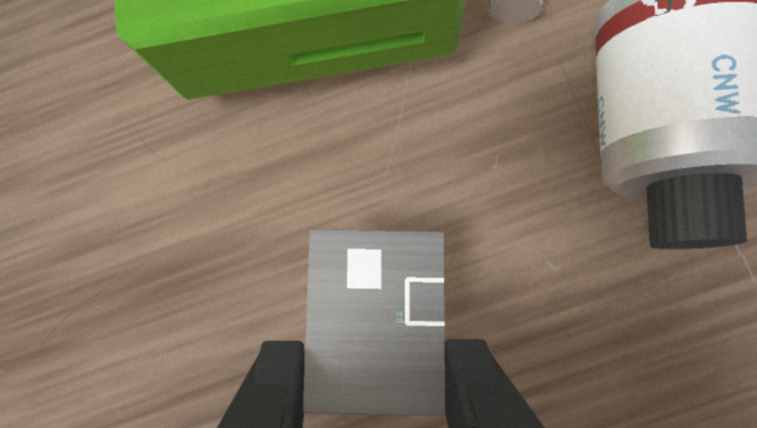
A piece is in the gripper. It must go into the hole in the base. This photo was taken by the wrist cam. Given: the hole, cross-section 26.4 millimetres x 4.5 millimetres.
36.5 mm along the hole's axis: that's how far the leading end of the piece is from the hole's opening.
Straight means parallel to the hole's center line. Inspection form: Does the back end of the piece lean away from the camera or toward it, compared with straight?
The back end leans 4° toward the camera.
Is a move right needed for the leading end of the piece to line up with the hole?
yes
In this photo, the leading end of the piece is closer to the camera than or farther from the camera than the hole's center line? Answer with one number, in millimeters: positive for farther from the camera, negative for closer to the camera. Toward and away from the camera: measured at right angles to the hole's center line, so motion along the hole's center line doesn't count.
-3
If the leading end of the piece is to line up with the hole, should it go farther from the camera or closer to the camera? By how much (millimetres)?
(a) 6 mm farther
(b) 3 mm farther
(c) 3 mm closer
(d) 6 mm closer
b
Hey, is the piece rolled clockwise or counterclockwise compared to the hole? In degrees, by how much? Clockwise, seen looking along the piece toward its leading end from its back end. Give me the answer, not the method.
clockwise, 6°
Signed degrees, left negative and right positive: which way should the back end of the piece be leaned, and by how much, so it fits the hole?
+9°
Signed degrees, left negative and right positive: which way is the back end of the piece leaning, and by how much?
-9°
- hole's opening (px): (356, 48)
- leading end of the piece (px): (376, 231)
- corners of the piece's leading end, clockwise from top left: (309, 228), (443, 231), (441, 233), (310, 231)
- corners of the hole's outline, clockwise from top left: (287, 55), (424, 31), (424, 42), (292, 65)
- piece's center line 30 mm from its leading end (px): (374, 402)
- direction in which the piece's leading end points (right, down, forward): [0.02, -0.98, 0.18]
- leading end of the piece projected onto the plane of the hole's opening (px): (349, 42)
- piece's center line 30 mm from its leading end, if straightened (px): (400, 399)
